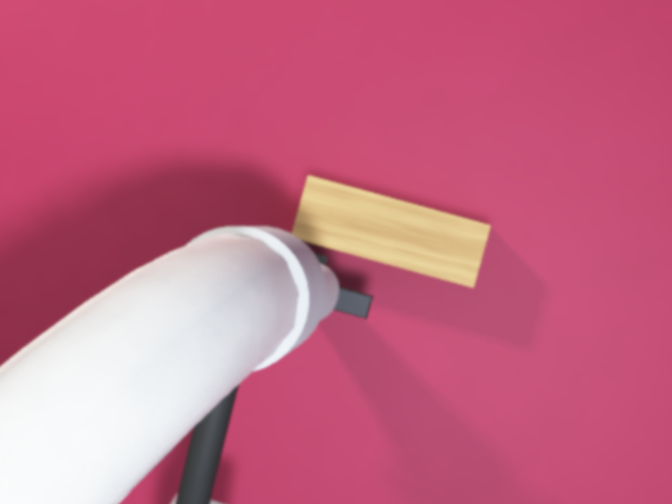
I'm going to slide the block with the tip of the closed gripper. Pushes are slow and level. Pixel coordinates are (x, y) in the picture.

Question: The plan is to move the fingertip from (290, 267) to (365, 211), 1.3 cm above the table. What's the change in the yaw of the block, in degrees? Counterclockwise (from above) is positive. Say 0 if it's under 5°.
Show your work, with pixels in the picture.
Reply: In the picture, it goes mostly right.
The center of mass is at (392, 231).
The push's line passes above the center of mass.
Pushing right, above the center of mass, turns it clockwise.
Answer: -30
